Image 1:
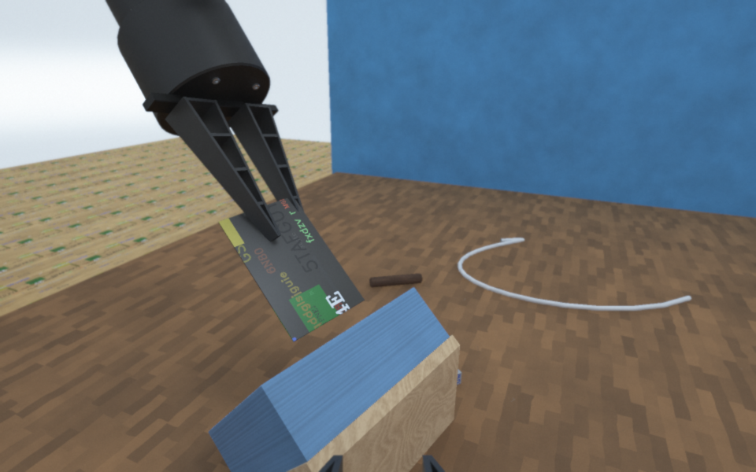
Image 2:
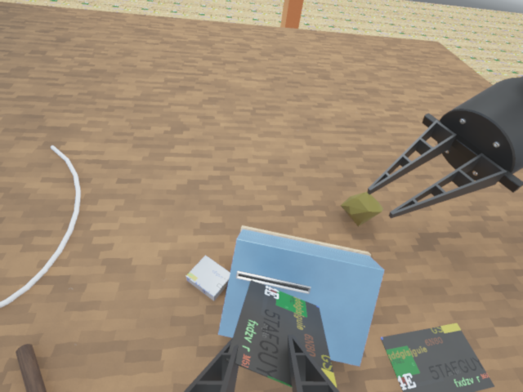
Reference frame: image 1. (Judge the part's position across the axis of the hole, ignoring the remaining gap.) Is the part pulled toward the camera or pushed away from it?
pulled
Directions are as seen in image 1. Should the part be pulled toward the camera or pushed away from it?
pushed
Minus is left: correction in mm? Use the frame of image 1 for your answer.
8 mm
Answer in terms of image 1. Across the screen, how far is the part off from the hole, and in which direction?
8 mm to the left
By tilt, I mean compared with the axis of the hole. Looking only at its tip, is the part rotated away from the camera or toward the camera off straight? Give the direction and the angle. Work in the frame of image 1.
Toward the camera, 2°
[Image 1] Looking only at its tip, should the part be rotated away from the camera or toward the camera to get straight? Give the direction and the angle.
Away from the camera, 2°
